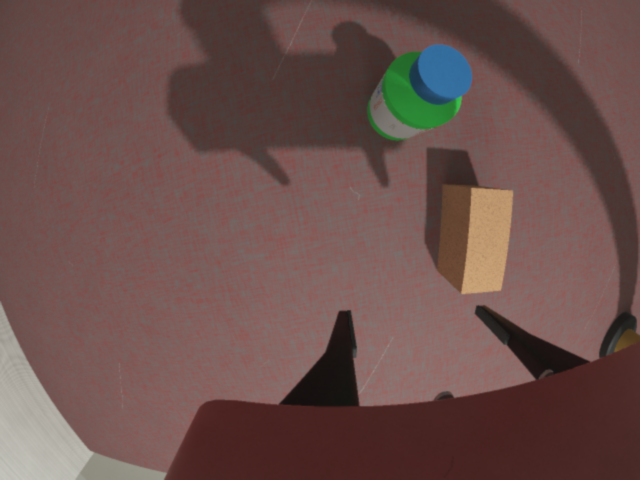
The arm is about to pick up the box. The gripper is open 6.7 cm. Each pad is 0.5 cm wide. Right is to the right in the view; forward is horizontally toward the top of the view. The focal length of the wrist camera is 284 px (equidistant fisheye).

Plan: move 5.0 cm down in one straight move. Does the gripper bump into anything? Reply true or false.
false

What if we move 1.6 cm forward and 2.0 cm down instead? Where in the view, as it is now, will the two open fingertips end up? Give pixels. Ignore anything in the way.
[349, 268] and [464, 268]

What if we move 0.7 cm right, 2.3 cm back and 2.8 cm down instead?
[357, 325] and [458, 321]

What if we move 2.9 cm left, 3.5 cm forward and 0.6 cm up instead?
[286, 245] and [439, 247]

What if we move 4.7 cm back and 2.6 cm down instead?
[344, 358] and [443, 353]

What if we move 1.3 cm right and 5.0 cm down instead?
[364, 277] and [458, 276]

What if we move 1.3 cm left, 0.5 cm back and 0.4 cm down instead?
[323, 319] and [449, 316]

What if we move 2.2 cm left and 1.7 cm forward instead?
[304, 280] and [443, 280]

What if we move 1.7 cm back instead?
[349, 342] and [468, 335]
